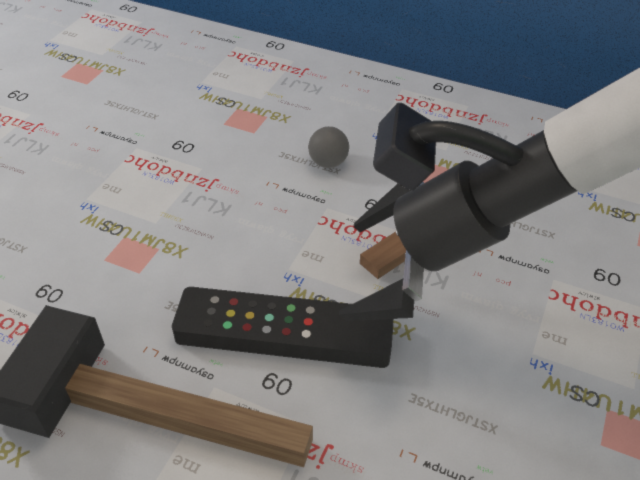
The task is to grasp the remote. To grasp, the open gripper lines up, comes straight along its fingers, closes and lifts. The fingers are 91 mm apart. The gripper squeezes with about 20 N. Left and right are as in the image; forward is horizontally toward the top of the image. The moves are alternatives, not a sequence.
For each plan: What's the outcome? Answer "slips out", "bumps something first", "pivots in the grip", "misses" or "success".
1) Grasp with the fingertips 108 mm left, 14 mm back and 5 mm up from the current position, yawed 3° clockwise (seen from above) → misses
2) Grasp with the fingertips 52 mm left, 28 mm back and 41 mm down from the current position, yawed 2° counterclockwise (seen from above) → success
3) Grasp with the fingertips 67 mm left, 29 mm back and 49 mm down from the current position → bumps something first
